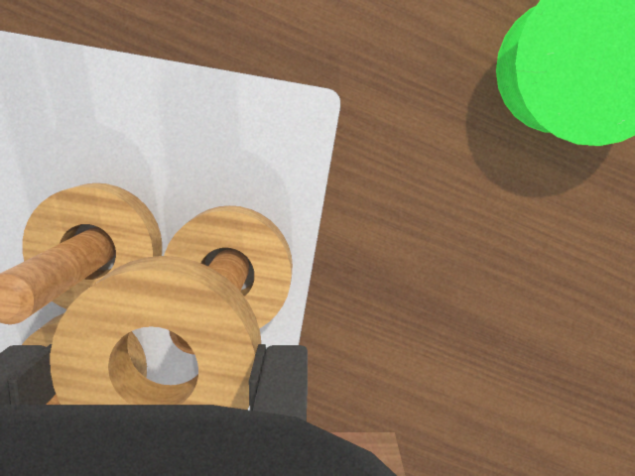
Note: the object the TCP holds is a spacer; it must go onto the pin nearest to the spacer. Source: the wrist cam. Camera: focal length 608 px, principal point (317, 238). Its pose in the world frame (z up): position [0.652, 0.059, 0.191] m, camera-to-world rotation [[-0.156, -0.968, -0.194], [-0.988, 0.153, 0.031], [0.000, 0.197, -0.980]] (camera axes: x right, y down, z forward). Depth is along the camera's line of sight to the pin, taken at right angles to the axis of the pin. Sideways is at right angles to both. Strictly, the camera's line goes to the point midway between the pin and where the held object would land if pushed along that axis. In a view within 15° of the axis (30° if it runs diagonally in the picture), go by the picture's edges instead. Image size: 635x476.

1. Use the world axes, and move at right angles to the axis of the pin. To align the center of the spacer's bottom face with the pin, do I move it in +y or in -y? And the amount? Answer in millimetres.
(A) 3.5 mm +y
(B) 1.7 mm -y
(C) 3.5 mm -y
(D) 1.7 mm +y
C
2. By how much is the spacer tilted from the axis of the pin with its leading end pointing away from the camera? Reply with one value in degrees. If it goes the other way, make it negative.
0.0
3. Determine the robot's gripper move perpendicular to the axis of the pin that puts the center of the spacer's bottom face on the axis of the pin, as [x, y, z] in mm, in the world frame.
[-0.4, -3.5, 0.0]
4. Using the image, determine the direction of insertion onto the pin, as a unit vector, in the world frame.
[0.00, 0.00, -1.00]
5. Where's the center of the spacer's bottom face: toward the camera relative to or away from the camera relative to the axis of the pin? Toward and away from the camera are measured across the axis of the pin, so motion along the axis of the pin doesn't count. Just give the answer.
away
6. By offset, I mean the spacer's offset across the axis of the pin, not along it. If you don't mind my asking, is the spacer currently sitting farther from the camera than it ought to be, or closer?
farther
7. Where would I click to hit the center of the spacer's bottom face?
(168, 346)
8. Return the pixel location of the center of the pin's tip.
(193, 333)
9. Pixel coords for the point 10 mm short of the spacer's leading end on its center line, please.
(155, 366)
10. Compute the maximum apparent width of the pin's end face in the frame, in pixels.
35 px
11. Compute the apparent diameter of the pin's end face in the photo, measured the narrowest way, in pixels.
32 px
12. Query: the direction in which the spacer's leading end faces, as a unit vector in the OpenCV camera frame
[0.00, -0.20, 0.98]
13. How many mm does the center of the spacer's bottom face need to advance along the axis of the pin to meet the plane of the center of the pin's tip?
7.6 mm
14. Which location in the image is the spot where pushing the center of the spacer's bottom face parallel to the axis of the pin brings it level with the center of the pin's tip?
(176, 333)
